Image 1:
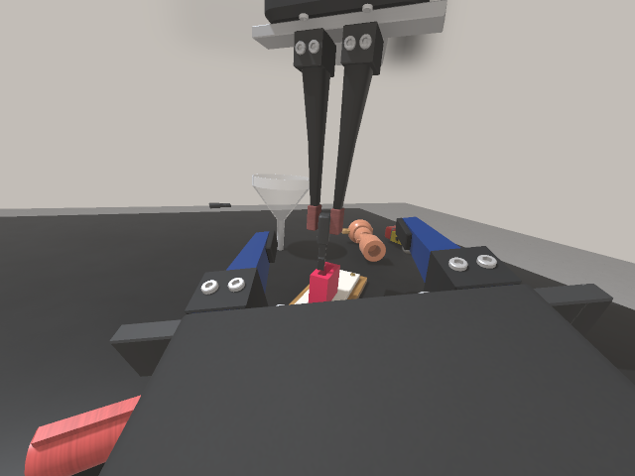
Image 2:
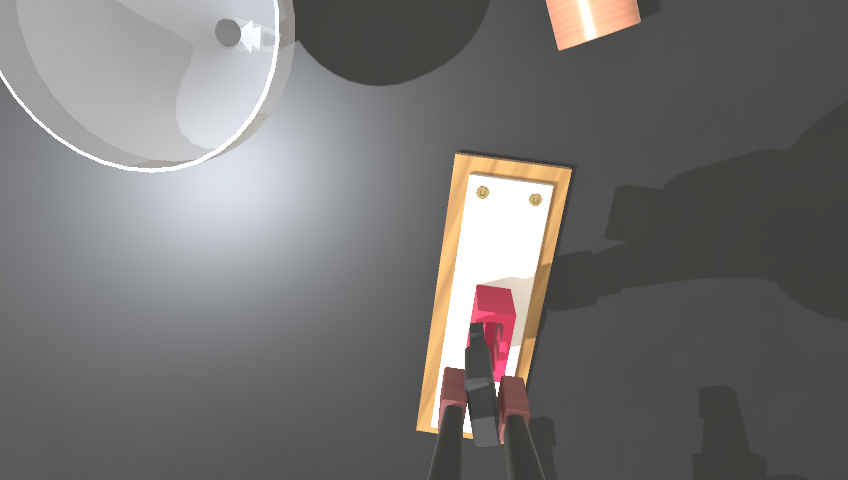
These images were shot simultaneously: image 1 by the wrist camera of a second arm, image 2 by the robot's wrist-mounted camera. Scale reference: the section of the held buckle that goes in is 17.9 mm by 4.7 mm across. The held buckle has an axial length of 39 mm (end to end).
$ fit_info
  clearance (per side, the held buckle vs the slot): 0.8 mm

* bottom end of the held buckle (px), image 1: [321, 265]
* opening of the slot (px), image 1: [326, 269]
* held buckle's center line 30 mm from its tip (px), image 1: [324, 225]
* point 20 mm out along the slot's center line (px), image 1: [328, 243]
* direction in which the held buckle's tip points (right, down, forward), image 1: [-0.07, 0.95, 0.31]
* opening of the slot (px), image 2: [490, 347]
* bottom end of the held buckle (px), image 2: [479, 343]
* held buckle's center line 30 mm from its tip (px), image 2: [482, 396]
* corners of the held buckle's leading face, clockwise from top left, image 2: [469, 323], [482, 321], [489, 363], [475, 365]
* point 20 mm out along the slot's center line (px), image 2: [493, 380]
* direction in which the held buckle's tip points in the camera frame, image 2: [0.07, -0.31, 0.95]
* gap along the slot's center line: 2 mm
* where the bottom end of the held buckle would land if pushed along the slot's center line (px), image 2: [479, 341]
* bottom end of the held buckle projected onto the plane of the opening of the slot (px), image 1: [321, 267]
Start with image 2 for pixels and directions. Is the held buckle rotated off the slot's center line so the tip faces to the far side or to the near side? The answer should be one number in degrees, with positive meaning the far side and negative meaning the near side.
-0.1
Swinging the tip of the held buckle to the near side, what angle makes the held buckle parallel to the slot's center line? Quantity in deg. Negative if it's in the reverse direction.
-0.1
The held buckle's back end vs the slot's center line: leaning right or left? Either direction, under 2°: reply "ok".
ok
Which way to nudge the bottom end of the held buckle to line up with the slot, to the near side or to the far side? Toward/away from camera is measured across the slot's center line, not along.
far side
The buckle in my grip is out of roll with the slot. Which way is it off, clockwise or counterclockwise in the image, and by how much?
Counterclockwise, by 16.7°.
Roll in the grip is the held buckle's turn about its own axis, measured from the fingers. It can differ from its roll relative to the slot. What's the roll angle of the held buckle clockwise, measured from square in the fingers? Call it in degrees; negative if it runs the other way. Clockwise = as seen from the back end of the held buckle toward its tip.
-16.4
